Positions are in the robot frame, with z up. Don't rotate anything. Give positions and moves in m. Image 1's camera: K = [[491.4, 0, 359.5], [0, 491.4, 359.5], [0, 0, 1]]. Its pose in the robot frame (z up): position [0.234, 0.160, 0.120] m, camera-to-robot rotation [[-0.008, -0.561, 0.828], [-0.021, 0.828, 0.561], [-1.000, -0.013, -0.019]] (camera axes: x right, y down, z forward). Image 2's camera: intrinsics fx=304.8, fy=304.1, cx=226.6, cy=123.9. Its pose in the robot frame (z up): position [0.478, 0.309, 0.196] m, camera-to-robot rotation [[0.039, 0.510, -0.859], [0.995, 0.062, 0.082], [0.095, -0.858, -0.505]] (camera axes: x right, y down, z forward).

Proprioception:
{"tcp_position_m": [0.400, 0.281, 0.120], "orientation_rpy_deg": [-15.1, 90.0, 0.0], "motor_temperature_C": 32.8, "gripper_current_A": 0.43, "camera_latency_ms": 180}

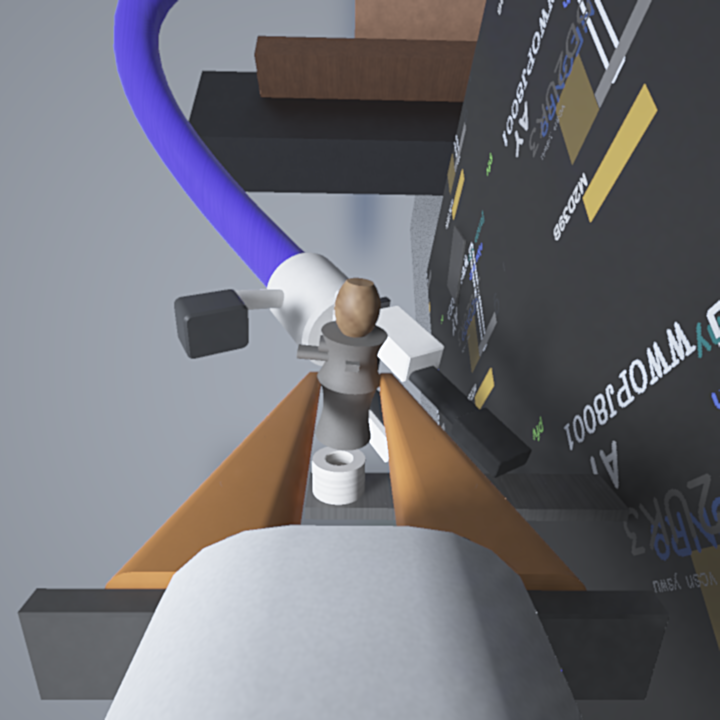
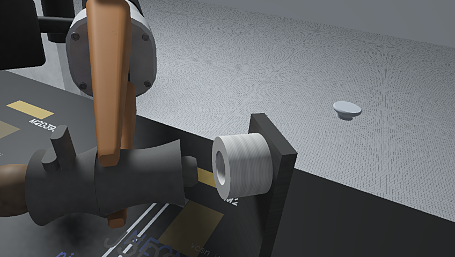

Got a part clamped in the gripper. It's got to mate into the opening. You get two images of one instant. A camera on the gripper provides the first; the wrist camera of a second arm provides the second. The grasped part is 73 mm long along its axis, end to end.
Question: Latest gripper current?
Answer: 0.43 A
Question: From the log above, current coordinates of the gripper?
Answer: [0.400, 0.281, 0.120]
